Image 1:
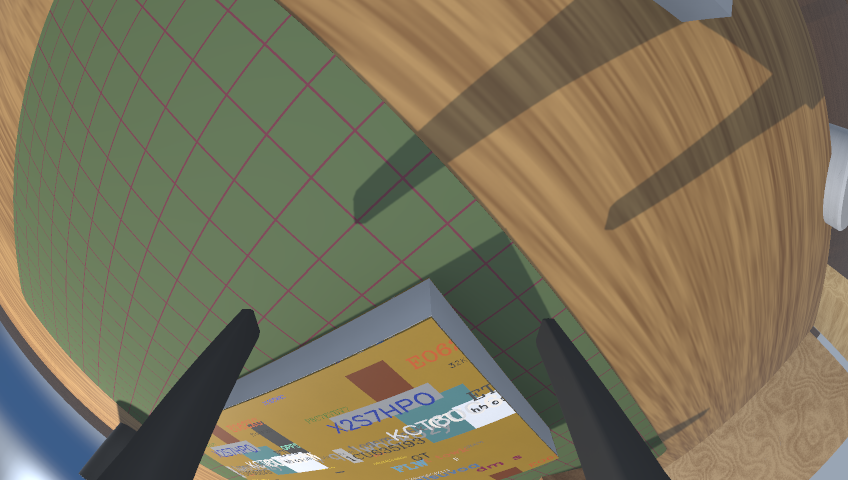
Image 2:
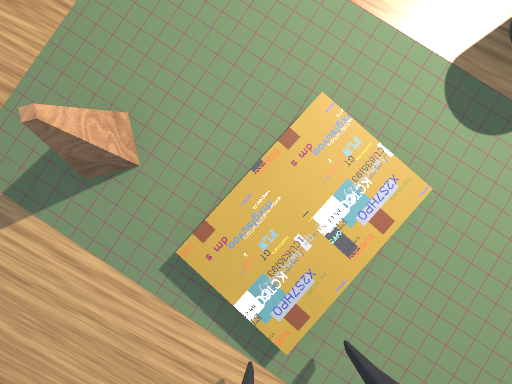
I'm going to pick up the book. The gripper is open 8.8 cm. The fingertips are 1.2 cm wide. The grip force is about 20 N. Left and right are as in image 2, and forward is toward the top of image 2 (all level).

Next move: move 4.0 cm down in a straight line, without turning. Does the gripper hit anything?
Yes.
